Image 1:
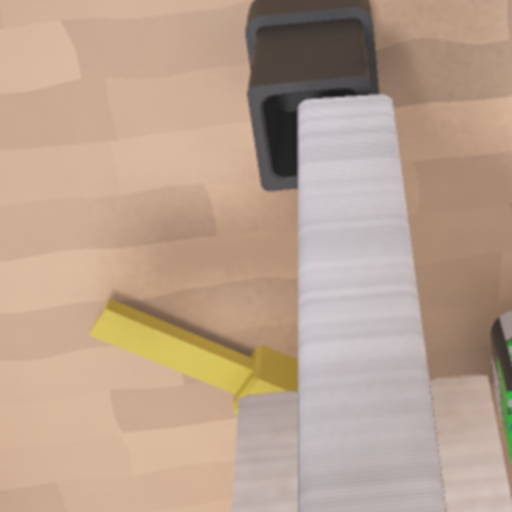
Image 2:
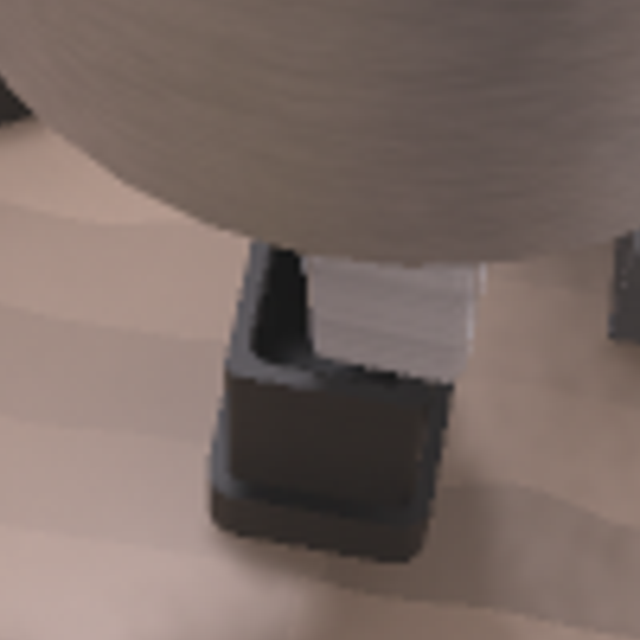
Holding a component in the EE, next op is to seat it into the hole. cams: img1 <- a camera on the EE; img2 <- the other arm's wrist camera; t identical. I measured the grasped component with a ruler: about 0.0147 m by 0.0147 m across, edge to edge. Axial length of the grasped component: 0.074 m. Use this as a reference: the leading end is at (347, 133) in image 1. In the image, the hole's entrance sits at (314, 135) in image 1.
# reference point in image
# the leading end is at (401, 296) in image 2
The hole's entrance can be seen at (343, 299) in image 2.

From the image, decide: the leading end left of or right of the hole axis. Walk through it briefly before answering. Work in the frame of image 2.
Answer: Leading end at (401, 296), hole at (343, 299)
Gap along the axis ≈ 1.7 mm
Pushed straight in, it lands at (400, 304)
Its miss has a component of 57.0 px right
Scale that way ≈ 10.55 px/mm
Offset = 57.0 / 10.55 = 5.4 mm
Answer: right

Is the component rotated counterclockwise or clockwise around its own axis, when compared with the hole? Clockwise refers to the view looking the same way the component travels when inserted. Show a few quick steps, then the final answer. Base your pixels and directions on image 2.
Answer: Across its leading end, its midline runs from (325, 280) to (477, 312)
Matched to the hole, that would run from (324, 282) to (478, 309)
So it's rolled about 2° clockwise
Answer: clockwise

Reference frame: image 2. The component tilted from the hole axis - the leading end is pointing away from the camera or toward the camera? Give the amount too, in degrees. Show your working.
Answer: Leading end at (401, 296)
10 mm back along its center line: (402, 267)
If it were straight, that would be at (407, 246)
The difference has a component of 19.8 px toward the camera
At about 9.78 px/mm, that's 19.8 / 9.78 = 2.0 mm
Its back end leans asin(2.0 / 10) = 12° that way, so its leading end points away from the camera
Answer: away, 12 degrees
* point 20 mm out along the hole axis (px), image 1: (314, 202)
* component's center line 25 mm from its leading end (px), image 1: (355, 250)
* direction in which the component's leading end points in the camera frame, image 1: [-0.09, -0.60, 0.80]
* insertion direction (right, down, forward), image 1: [-0.09, -0.42, 0.90]
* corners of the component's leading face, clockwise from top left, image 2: (341, 207), (493, 238), (461, 386), (308, 354)
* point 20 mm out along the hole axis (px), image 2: (351, 197)
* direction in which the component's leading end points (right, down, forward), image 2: [0.07, 0.28, 0.96]
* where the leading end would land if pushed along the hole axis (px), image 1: (347, 128)

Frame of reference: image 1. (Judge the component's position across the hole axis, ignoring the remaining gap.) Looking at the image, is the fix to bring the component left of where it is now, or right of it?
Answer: The fix is to bring it left.

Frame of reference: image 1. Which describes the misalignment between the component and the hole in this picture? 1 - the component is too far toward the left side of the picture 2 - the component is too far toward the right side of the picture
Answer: 2
